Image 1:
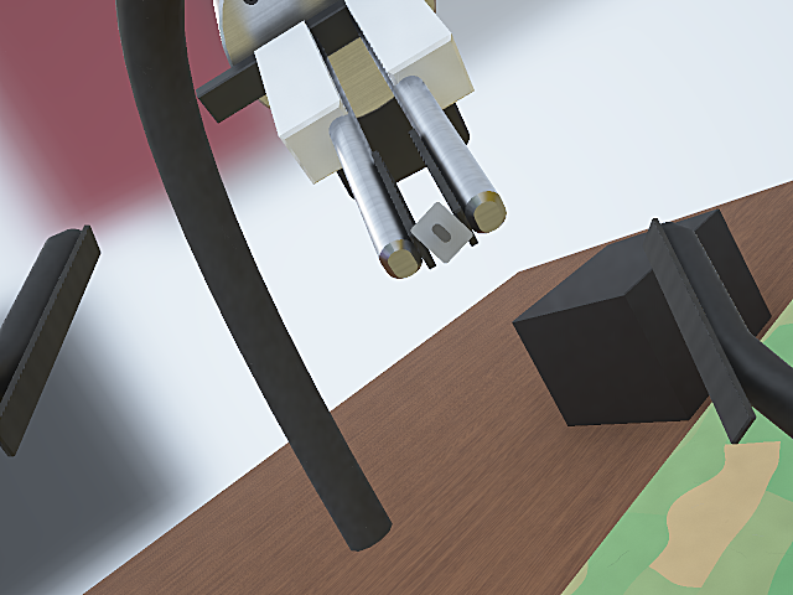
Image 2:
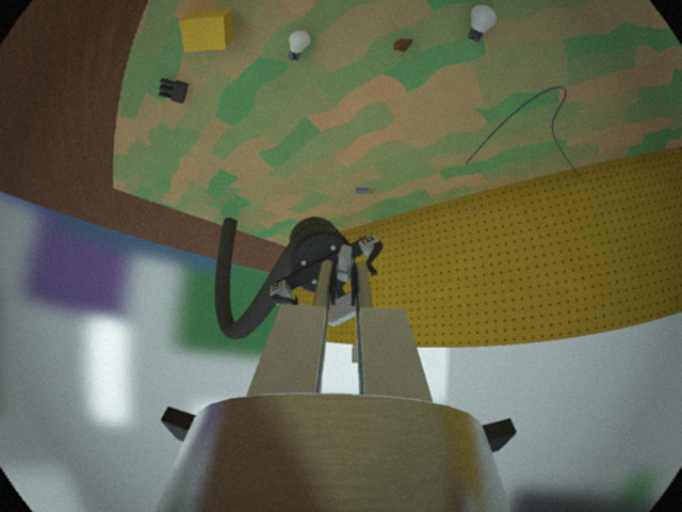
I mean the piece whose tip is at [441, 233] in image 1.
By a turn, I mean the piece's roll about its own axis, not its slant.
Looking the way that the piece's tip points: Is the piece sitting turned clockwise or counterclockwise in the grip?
clockwise
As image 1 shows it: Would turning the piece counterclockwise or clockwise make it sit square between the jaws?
clockwise
